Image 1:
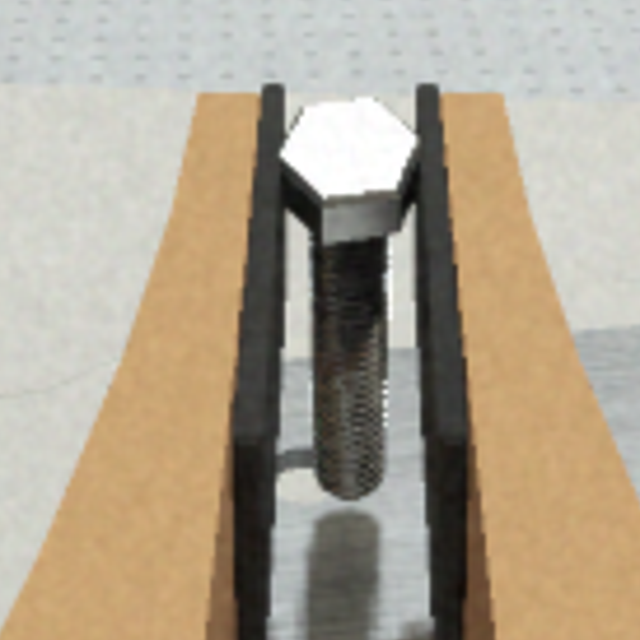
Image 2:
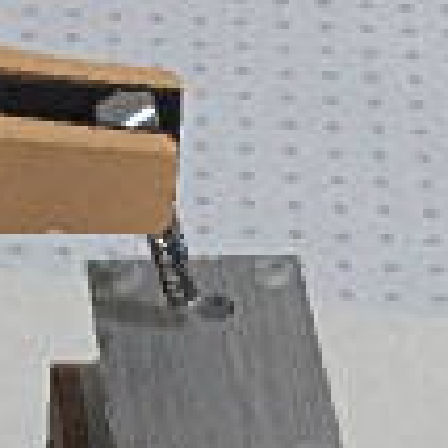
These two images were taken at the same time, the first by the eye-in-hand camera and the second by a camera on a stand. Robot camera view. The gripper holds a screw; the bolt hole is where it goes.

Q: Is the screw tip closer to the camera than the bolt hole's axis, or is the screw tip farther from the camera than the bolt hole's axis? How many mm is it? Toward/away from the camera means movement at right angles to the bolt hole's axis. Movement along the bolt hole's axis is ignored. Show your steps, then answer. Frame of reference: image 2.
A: Image 2: leading end at (184, 297), bolt hole at (214, 307)
Image 1: leading end at (349, 470), bolt hole at (305, 474)
Let g be the gap along the axis, d the offset away from image 2's camera, and s the offset to the right in image 2
s ≈ -5.0 mm
In image 2 it looks 1.2 mm out along the axis: 0.77 g + 0.63 d = 1.2
In image 1 it looks 3.6 mm across the axis (right is positive): -1.0 d + 0.02 s = 3.6
Solving: g = 4.6 mm, d = -3.7 mm
Answer: closer, 3.7 mm

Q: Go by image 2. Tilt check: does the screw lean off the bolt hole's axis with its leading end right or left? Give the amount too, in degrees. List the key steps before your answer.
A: Leading end at (184, 297)
30 mm back along its center line: (137, 151)
If it were straight, that would be at (197, 150)
The difference has a component of 59.6 px left
At about 6.33 px/mm, that's 59.6 / 6.33 = 9.4 mm
Its rear end leans asin(9.4 / 30) = 18° that way, so its leading end points right
Answer: right, 18 degrees

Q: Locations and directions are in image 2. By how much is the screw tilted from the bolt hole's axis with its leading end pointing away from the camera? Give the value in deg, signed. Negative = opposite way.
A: -1

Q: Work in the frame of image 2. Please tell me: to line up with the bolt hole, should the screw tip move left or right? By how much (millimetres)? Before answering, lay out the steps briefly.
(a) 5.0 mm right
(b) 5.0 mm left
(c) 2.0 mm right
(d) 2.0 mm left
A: Leading end at (184, 297), bolt hole at (214, 307)
Gap along the axis ≈ 4.5 mm
Pushed straight in, it lands at (182, 318)
Its miss has a component of 30.5 px left
Scale that way ≈ 6.08 px/mm
Offset = 30.5 / 6.08 = 5.0 mm
Answer: a

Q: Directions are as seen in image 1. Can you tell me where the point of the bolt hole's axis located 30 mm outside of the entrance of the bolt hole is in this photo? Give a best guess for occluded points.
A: (308, 159)

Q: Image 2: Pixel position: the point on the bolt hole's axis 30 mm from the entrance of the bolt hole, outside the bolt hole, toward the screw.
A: (227, 162)

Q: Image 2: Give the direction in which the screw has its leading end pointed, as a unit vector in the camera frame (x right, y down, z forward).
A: [0.24, 0.81, 0.54]

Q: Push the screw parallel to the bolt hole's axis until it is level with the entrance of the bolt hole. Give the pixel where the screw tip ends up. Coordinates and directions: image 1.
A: (348, 516)

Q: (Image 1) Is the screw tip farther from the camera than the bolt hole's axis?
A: no

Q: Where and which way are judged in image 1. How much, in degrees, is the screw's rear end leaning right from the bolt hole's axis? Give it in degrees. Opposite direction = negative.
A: -1

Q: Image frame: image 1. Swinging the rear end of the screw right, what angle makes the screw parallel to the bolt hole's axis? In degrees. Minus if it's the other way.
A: 1
